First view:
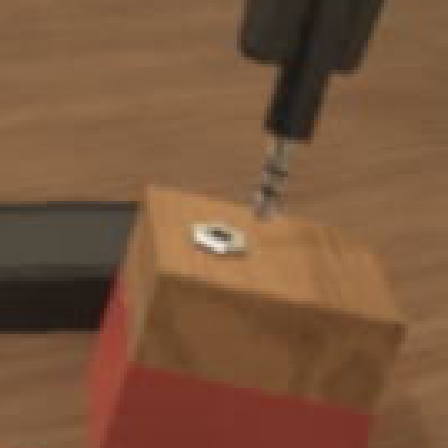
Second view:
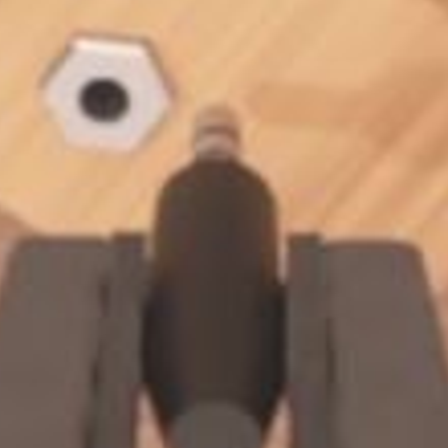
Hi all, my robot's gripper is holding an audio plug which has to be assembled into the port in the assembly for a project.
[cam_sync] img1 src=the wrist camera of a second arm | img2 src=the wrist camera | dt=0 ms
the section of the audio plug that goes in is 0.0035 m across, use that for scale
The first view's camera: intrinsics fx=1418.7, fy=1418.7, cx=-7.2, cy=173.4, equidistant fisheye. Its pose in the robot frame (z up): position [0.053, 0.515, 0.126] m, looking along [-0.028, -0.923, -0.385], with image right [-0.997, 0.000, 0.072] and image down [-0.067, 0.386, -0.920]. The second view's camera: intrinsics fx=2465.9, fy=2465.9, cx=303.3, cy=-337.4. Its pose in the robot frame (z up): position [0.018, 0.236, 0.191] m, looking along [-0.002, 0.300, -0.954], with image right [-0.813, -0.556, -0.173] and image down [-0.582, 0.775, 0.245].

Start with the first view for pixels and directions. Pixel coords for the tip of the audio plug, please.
(262, 218)
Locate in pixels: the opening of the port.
(220, 234)
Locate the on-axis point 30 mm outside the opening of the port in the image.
(277, 54)
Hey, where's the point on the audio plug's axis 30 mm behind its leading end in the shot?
(314, 35)
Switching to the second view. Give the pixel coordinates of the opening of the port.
(104, 100)
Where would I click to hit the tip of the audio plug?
(216, 123)
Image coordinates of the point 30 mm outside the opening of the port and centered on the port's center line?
(38, 359)
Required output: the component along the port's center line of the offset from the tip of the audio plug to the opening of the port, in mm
2 mm
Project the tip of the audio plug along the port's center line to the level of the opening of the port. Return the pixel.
(218, 106)
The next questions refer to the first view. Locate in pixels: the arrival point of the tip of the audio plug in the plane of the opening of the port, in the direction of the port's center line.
(257, 231)
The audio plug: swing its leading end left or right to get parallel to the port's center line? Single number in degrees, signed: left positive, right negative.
2
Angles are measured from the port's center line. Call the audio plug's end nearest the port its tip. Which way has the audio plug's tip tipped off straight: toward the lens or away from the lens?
Toward the lens, by 8°.
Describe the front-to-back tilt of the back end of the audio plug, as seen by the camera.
Leaning away from the camera
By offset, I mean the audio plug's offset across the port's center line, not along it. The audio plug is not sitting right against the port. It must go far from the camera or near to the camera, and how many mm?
Near to the camera, by 6 mm.
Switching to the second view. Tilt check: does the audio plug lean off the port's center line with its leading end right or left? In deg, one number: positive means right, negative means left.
-3
